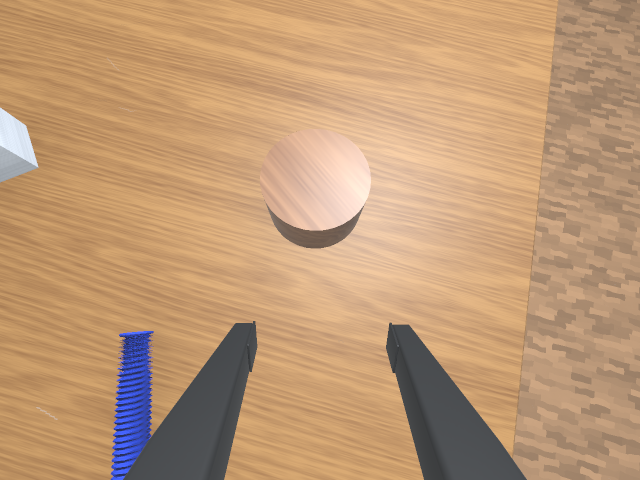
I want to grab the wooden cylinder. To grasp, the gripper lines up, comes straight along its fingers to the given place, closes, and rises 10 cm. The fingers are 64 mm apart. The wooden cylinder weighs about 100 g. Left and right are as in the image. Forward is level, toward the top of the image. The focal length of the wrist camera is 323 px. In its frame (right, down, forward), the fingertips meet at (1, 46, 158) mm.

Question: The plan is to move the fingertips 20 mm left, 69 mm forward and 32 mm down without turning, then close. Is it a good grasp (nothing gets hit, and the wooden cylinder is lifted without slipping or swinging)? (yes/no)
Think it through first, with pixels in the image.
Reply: Open fingertips: (238, 220) and (339, 222)
Their height above the table: 34 mm
Way in: a finger hits the wooden cylinder at (341, 224).
Answer: no

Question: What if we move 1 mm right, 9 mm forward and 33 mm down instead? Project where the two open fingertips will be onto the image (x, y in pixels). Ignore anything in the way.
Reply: (268, 316) and (376, 317)

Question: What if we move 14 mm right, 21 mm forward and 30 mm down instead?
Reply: (289, 295) and (397, 296)
